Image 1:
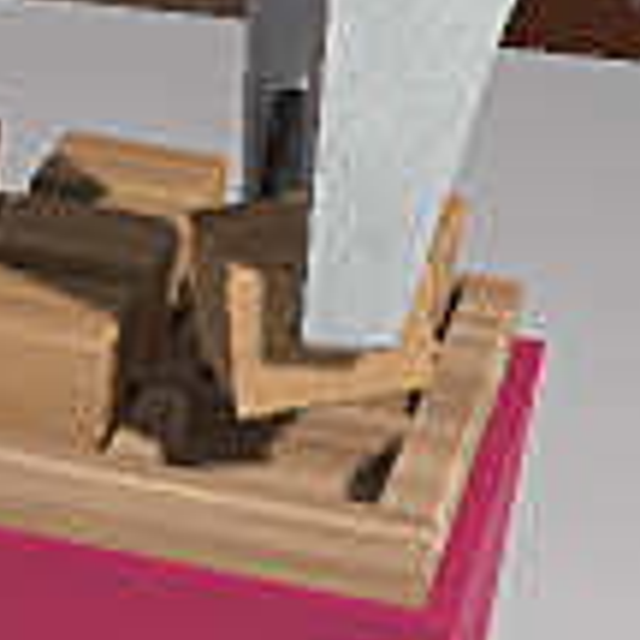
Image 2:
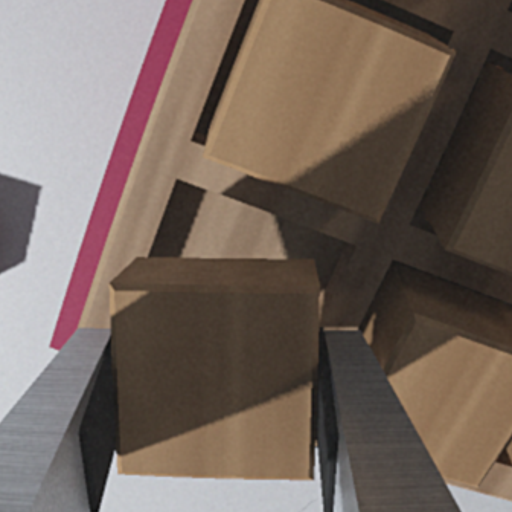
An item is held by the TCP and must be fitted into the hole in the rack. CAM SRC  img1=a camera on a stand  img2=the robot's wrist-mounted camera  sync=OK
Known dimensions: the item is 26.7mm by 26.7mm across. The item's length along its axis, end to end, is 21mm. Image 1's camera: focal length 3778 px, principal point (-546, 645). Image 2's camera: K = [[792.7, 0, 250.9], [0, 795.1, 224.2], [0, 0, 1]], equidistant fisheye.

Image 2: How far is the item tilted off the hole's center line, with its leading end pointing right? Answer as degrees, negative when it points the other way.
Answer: 3
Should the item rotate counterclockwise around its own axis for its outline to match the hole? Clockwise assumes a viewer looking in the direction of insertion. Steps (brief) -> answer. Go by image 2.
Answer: Across its leading end, its midline runs from (145, 340) to (306, 343)
Matched to the hole, that would run from (149, 312) to (300, 372)
So it's rolled about 21° counterclockwise
Answer: No
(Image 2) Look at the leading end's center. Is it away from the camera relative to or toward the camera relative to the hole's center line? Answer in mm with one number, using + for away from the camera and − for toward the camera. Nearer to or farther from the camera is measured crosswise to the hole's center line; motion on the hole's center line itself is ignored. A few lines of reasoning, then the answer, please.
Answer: Image 2: leading end at (225, 342), hole at (233, 294)
Image 1: leading end at (313, 369), hole at (280, 446)
Let g be the gap along the axis, d the offset away from image 2's camera, and s the offset to the right in image 2
s ≈ -0.7 mm
In image 2 it looks 7.5 mm out along the axis: 0.43 g + 0.9 d + 0.01 s = 7.5
In image 1 it looks 11.1 mm out along the axis: 0.94 g + 0.06 d + 0.33 s = 11.1
Solving: g = 11.9 mm, d = 2.7 mm
Answer: 2.7
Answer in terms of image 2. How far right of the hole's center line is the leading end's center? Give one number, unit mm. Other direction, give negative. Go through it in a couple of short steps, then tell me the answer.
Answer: Leading end at (225, 342), hole at (233, 294)
Gap along the axis ≈ 11.9 mm
Pushed straight in, it lands at (228, 308)
Its miss has a component of 4.1 px left
Scale that way ≈ 5.99 px/mm
Offset = 4.1 / 5.99 = 0.7 mm
Answer: -0.7
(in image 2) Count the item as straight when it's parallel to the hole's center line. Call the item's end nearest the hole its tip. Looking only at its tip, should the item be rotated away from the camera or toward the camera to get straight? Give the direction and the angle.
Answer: Toward the camera, 13°
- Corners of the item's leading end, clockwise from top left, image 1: (205, 350), (382, 322), (426, 389), (242, 418)
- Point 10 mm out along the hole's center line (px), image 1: (292, 379)
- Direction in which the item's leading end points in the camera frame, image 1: [0.16, 0.89, 0.44]
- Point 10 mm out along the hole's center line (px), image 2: (231, 322)
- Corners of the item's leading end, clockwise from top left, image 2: (143, 261), (308, 263), (304, 419), (147, 416)
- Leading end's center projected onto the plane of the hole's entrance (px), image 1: (299, 450)
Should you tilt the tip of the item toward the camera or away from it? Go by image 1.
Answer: toward
